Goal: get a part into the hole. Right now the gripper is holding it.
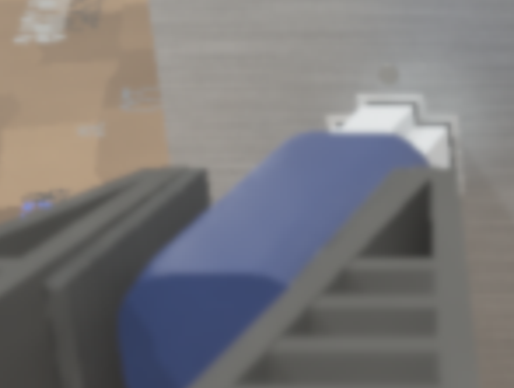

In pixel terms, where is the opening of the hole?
(396, 154)

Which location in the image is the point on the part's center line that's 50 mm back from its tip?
(239, 333)

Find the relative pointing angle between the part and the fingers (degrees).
1 degree

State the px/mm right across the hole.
9.7

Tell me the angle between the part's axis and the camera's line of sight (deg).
21 degrees

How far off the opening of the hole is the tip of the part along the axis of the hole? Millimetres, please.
1 mm

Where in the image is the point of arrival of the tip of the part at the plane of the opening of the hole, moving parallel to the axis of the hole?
(396, 155)

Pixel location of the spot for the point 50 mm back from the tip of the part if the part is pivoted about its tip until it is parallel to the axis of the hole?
(239, 333)

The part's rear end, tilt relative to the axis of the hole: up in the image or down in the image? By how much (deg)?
0 degrees

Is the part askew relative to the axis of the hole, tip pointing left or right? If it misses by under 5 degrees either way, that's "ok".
ok

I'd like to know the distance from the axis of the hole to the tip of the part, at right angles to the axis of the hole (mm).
0 mm
